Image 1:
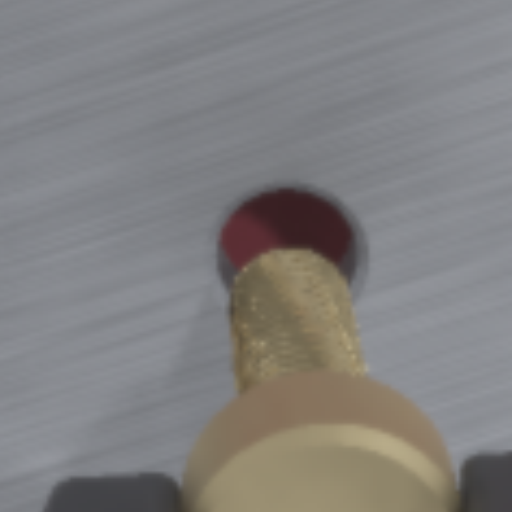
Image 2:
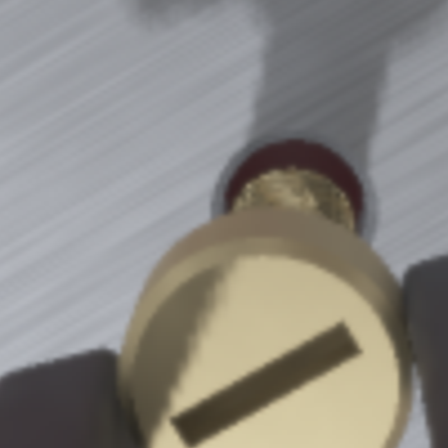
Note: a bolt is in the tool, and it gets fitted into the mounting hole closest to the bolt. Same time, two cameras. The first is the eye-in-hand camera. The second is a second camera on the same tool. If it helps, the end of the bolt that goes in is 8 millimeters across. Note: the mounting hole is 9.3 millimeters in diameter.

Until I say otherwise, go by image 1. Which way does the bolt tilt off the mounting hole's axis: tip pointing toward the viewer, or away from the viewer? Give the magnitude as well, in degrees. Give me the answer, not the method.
0°
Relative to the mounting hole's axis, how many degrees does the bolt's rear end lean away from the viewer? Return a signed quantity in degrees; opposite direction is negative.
0
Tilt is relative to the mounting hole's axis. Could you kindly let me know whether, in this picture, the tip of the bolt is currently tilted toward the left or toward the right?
The tip is tilted toward the left.
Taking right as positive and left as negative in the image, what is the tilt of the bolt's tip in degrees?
-2°
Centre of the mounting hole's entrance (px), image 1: x=287, y=260
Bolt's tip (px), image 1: x=288, y=304
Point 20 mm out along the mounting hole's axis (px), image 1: x=292, y=387
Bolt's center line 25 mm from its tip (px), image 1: x=315, y=477
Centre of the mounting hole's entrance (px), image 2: x=294, y=212
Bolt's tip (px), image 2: x=293, y=228
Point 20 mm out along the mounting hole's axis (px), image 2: x=294, y=286
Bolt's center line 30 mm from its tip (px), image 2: x=270, y=359
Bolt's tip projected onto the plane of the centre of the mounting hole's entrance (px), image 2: x=293, y=206
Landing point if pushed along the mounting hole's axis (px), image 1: x=287, y=265
